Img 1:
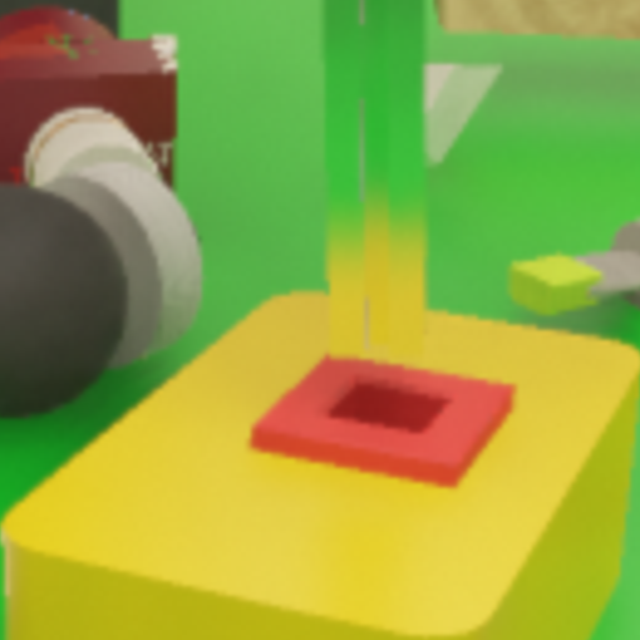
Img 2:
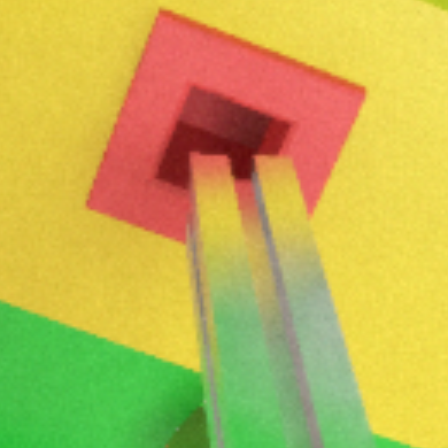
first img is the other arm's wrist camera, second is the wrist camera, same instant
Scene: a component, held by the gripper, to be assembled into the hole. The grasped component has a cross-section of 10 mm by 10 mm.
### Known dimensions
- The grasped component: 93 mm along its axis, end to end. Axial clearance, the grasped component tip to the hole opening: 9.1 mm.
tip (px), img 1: (378, 333)
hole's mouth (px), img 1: (387, 403)
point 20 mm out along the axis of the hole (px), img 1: (395, 233)
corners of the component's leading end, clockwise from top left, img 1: (335, 311), (425, 312), (423, 357), (330, 355)
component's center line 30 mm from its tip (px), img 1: (376, 76)
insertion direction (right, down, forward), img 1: [-0.03, 0.93, 0.36]
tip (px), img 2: (237, 200)
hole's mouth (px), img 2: (221, 153)
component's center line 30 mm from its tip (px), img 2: (270, 363)
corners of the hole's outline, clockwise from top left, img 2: (190, 87), (291, 126), (252, 217), (153, 180)
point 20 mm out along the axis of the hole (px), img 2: (209, 232)
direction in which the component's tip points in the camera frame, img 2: [-0.17, -0.50, 0.85]
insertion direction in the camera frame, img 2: [-0.04, -0.46, 0.89]
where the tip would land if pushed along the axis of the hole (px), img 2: (241, 166)
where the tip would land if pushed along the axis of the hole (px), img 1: (375, 410)
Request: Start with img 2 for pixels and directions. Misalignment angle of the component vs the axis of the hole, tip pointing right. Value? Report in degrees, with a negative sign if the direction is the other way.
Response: -8
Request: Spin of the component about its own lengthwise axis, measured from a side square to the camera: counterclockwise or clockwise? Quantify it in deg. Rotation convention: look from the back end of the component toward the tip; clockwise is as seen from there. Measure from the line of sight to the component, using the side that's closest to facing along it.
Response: clockwise, 14 degrees
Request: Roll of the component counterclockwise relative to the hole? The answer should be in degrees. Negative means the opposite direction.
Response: 17
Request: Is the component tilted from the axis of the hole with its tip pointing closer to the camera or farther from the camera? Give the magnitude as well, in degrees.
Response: closer, 2 degrees
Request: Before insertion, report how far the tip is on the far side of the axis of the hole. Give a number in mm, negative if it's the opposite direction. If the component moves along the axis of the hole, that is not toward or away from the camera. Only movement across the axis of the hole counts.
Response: 1
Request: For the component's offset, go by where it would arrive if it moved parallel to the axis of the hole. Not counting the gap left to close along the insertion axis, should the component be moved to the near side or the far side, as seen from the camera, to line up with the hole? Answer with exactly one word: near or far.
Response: near
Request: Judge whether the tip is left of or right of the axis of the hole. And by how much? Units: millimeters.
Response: right, 2 mm
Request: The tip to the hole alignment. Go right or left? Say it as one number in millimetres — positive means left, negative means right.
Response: 2
